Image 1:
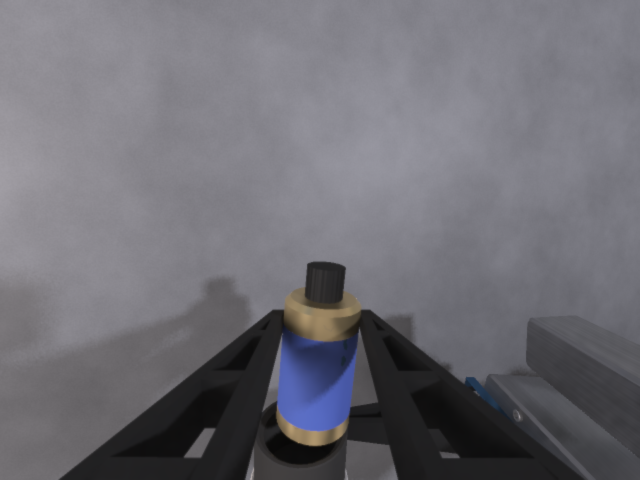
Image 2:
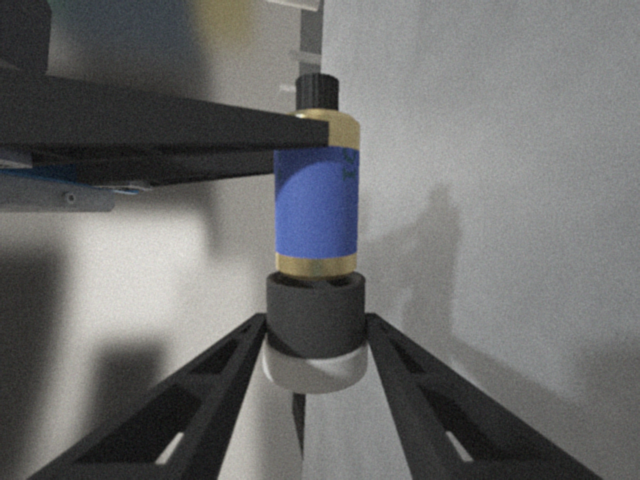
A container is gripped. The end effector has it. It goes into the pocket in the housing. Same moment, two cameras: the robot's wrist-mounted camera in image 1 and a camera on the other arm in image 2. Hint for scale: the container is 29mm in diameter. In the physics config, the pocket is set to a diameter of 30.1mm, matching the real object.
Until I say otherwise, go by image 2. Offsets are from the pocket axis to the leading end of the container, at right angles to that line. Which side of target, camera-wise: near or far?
Near.

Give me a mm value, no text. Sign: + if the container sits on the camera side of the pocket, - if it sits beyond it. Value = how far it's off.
4.3

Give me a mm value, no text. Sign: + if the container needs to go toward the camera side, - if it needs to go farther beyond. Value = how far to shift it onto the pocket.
-4.3

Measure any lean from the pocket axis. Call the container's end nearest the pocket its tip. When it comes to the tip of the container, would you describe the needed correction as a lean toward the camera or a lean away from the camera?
Toward

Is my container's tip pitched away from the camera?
Yes.

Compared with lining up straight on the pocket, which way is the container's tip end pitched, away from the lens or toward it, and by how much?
Away from the lens, 3°
